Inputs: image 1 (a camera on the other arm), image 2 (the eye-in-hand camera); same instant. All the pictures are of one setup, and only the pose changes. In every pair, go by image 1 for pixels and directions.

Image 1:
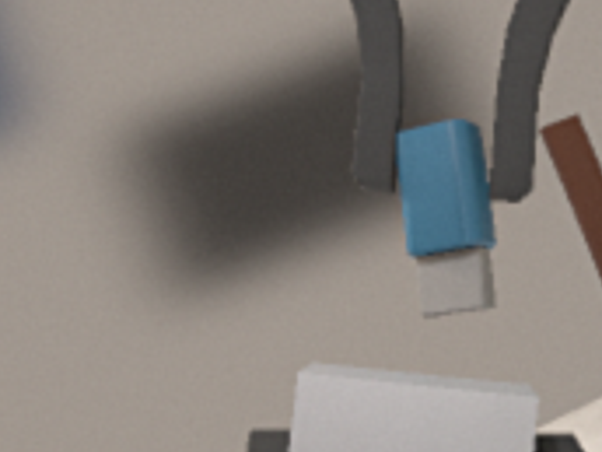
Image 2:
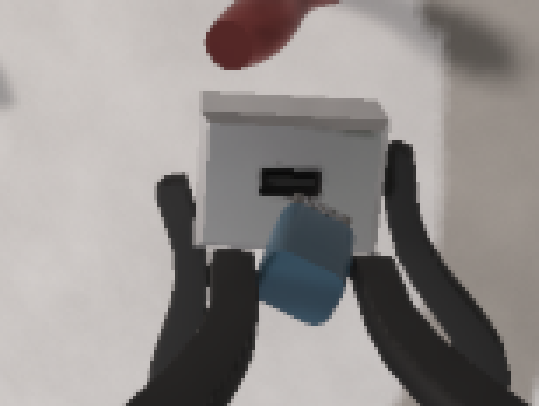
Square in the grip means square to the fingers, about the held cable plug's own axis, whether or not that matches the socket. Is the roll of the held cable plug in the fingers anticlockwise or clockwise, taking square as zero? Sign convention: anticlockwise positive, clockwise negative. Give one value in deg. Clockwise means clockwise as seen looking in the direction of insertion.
-20.7

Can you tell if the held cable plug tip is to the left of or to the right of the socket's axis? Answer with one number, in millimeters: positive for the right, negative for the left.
4

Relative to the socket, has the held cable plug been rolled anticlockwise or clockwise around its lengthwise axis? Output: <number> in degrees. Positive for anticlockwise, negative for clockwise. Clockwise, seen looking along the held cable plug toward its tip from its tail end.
-20.8
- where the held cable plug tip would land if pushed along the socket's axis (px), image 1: (452, 378)
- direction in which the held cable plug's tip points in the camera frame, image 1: [0.09, 0.99, -0.14]

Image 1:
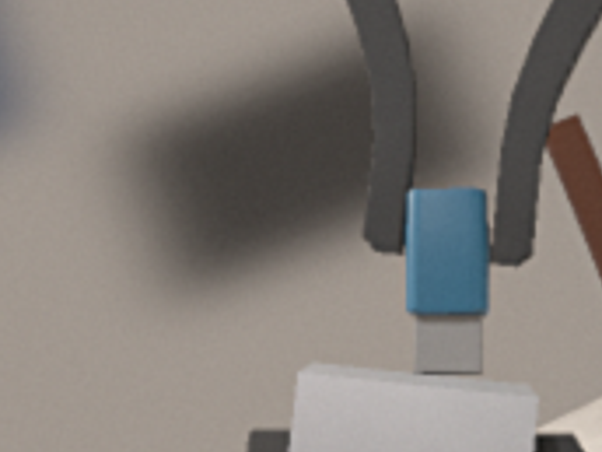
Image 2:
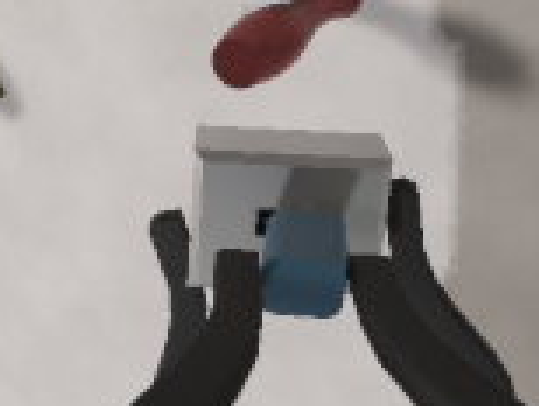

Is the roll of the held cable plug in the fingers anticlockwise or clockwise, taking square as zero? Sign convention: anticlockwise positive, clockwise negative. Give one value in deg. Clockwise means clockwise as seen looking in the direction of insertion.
0.0

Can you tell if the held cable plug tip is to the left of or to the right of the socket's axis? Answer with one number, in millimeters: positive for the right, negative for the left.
3

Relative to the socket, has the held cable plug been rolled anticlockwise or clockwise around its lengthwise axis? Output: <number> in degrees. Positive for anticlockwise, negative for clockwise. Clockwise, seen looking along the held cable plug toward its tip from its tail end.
-0.1

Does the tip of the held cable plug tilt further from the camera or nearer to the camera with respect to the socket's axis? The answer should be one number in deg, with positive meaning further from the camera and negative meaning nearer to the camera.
-0.4
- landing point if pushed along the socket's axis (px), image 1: (448, 378)
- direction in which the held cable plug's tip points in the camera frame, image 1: [-0.02, 0.99, -0.14]

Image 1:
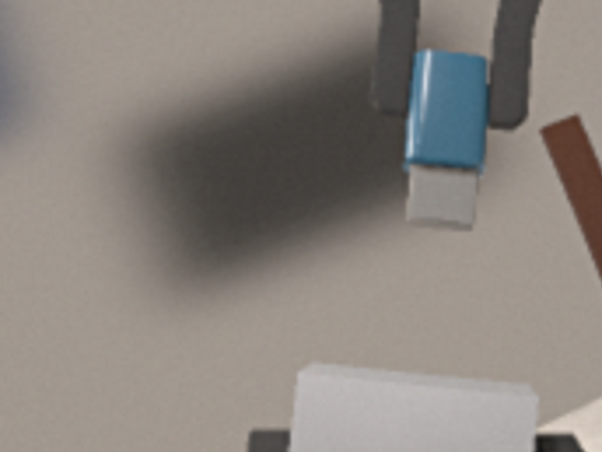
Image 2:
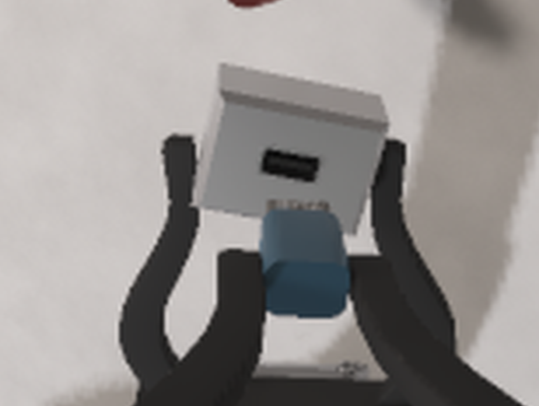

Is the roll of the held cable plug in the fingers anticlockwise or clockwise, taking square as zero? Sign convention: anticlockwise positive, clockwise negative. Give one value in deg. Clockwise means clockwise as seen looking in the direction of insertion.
-0.1

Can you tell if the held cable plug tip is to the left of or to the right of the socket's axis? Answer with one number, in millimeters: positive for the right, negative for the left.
0

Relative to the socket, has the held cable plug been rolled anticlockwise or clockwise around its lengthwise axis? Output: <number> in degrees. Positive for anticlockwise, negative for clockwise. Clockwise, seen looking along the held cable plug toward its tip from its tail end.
8.8

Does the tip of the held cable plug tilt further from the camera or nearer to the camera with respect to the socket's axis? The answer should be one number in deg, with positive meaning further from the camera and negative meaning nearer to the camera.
-5.8
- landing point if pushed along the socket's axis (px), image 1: (425, 376)
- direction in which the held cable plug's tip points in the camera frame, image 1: [-0.11, 0.97, -0.22]

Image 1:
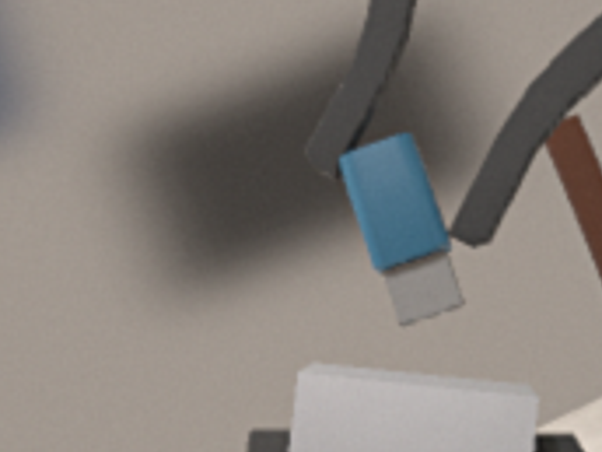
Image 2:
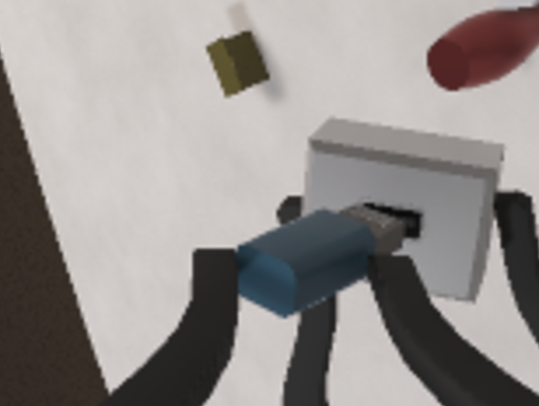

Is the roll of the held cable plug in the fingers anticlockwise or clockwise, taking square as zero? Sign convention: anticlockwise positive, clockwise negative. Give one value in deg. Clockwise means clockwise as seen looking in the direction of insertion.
1.9

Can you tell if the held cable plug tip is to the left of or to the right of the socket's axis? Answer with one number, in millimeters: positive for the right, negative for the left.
0

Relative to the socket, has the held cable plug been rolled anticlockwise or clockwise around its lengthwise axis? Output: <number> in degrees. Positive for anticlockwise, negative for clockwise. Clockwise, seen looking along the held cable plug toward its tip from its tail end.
0.0

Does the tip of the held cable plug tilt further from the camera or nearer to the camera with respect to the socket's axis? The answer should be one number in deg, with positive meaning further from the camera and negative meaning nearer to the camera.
-0.8
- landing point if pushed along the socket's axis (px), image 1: (426, 376)
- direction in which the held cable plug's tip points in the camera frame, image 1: [0.29, 0.94, -0.18]

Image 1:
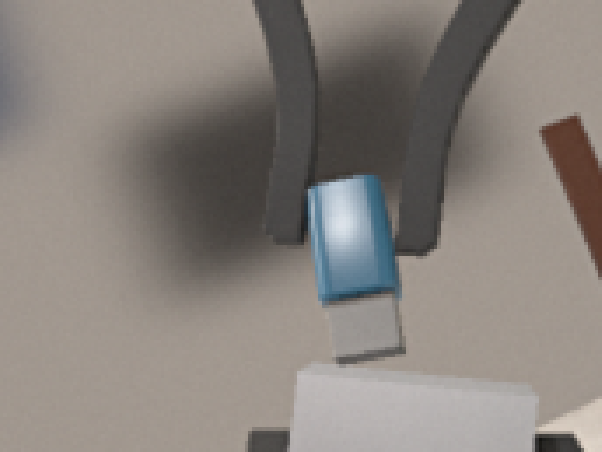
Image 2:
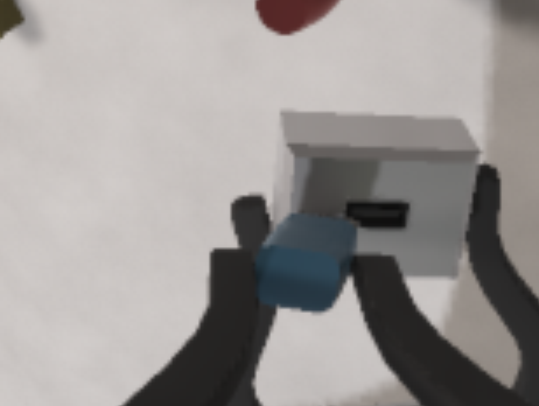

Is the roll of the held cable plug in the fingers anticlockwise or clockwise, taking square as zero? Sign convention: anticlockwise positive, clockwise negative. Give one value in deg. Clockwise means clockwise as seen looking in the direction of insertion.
-1.9

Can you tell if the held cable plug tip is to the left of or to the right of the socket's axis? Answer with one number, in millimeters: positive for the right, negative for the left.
-9

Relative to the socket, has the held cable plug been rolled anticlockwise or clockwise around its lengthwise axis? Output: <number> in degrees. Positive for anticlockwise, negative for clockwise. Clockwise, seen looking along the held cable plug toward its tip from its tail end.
-0.2

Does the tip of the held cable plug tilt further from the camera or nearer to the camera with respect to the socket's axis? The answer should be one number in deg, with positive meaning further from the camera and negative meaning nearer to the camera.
-15.3
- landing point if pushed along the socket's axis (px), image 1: (368, 369)
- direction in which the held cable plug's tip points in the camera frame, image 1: [0.11, 0.91, -0.39]
